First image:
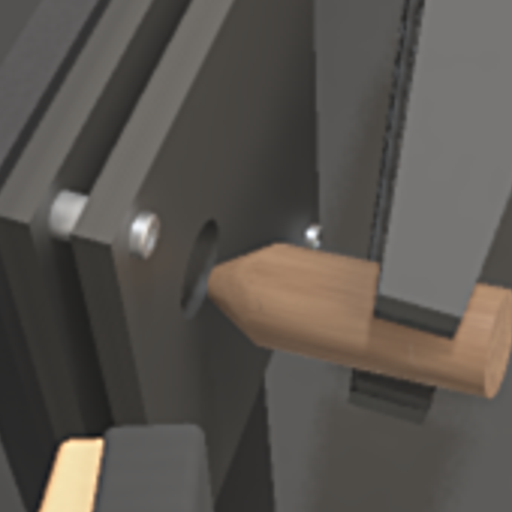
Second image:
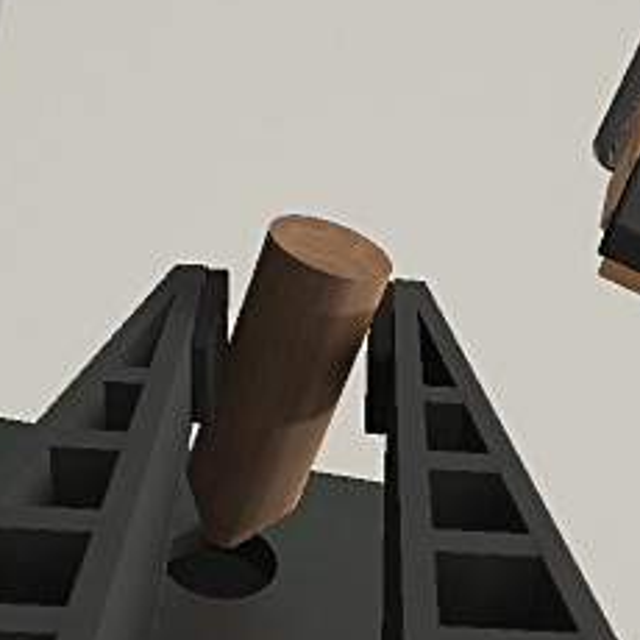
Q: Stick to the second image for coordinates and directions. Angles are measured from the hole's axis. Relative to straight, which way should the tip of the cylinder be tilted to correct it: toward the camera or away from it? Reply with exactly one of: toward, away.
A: away
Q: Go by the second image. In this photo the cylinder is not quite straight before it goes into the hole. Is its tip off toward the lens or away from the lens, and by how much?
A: Toward the lens, 2.8°
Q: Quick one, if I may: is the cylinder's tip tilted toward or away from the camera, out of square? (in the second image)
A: Toward
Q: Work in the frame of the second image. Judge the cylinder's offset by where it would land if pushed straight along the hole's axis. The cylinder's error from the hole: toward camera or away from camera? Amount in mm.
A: Away from camera, 1.2 mm.
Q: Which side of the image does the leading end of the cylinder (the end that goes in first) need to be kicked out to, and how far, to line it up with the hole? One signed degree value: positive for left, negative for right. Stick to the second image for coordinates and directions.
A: -8.0°
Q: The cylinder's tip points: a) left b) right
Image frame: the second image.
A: a
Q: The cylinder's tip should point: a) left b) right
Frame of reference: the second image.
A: b
